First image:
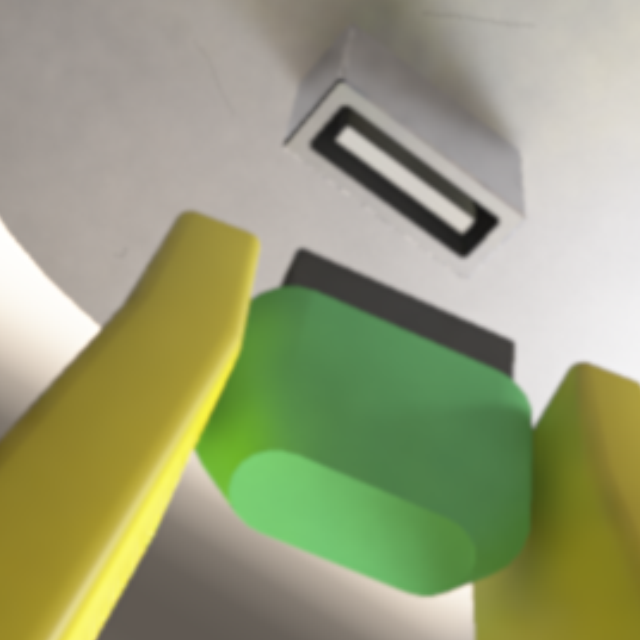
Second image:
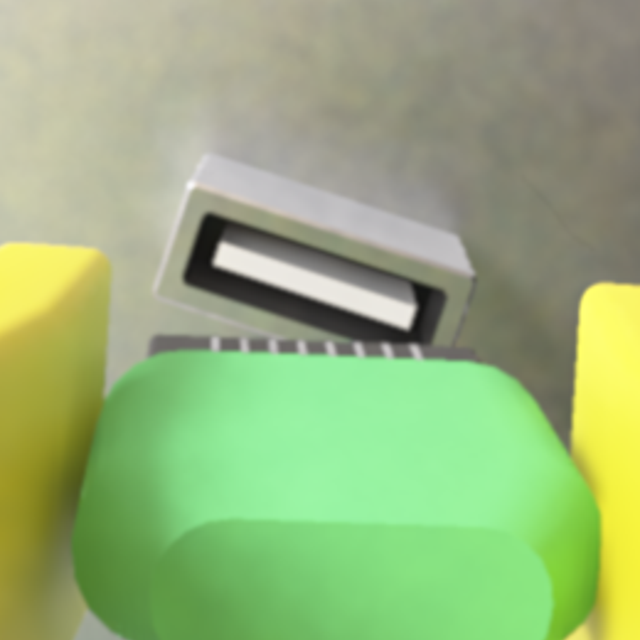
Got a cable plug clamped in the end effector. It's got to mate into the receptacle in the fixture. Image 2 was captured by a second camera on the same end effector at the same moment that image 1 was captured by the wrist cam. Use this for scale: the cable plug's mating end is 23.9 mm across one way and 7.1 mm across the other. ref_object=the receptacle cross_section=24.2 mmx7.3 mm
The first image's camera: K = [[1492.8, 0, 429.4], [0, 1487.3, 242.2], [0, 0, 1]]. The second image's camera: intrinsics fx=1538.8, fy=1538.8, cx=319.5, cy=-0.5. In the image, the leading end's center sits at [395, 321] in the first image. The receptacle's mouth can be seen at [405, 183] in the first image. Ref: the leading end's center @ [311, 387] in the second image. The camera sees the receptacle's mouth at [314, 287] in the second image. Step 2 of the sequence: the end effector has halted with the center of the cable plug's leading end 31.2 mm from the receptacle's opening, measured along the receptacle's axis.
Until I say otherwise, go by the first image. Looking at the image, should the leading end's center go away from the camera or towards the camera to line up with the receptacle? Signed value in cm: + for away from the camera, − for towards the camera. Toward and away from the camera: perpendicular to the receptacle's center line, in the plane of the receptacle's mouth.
0.00

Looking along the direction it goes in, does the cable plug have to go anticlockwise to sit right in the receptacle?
No

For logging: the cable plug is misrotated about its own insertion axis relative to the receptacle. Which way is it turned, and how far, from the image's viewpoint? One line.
counterclockwise 15 degrees

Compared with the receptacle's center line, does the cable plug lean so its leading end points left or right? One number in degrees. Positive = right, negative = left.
4

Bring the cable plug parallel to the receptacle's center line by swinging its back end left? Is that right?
No

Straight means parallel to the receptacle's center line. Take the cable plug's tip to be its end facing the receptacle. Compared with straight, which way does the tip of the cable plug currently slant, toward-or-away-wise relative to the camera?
Away from the camera

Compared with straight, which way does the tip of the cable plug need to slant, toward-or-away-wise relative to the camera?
Toward the camera
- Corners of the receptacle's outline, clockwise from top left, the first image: [344, 101], [503, 220], [464, 261], [305, 145]
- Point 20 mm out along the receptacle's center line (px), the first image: [399, 266]
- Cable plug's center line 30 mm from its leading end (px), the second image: [346, 568]
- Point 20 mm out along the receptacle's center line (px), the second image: [312, 345]
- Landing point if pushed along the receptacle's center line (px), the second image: [314, 287]
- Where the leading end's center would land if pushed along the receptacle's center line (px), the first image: [405, 183]

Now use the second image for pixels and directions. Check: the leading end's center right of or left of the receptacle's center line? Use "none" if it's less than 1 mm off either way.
none

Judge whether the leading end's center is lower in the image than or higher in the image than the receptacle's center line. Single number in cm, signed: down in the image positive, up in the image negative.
0.00
